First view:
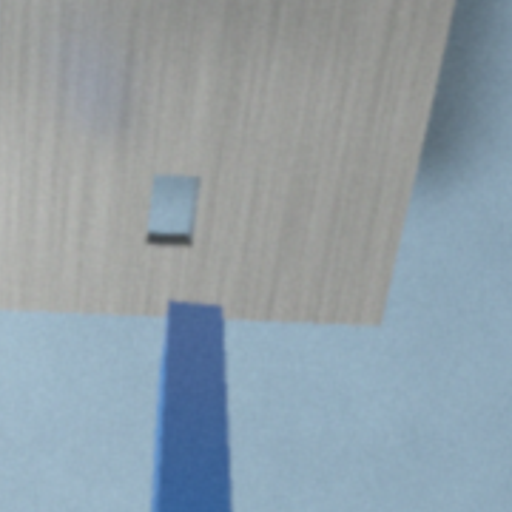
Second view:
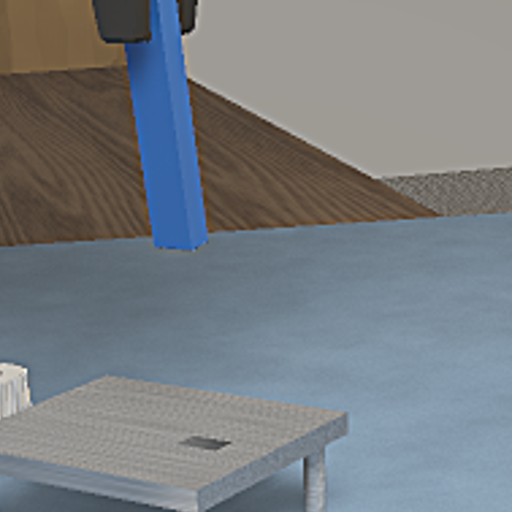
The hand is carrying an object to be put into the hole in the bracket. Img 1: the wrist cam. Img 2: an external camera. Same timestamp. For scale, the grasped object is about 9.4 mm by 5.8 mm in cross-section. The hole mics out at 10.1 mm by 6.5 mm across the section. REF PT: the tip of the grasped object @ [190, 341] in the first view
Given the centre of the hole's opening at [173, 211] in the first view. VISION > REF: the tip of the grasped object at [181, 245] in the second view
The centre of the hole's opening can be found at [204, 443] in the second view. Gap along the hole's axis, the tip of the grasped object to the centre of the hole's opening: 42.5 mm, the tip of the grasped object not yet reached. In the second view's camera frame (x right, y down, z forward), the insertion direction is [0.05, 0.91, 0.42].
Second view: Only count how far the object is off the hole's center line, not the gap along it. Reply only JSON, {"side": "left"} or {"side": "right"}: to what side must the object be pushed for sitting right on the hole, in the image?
{"side": "right"}
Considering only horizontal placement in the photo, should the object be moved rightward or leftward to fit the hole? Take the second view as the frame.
It should be moved rightward.
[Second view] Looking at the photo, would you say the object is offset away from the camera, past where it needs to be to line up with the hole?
No
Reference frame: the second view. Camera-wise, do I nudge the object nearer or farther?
farther
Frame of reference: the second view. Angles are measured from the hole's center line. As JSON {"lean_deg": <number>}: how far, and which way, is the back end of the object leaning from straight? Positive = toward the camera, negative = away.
{"lean_deg": 6}
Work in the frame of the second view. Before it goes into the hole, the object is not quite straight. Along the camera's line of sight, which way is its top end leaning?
Toward the camera
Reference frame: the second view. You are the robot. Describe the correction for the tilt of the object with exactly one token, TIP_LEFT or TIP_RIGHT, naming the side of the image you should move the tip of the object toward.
TIP_LEFT
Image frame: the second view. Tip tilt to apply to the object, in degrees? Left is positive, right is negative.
+5°
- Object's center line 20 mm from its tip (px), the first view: [189, 434]
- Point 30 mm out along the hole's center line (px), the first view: [204, 301]
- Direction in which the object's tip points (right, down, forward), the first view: [0.12, -0.51, 0.85]
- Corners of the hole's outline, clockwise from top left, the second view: [176, 444], [193, 435], [232, 442], [215, 450]
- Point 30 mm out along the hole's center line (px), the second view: [197, 303]
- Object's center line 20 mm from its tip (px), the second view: [167, 145]
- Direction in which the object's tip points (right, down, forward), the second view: [0.12, 0.85, 0.51]
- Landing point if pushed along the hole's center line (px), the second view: [192, 447]
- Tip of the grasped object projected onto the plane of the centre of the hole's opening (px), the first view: [150, 205]
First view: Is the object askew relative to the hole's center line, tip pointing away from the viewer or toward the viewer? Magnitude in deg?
Away, 3°
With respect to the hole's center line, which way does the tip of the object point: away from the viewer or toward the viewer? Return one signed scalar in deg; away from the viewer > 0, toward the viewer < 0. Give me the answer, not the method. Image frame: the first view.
3
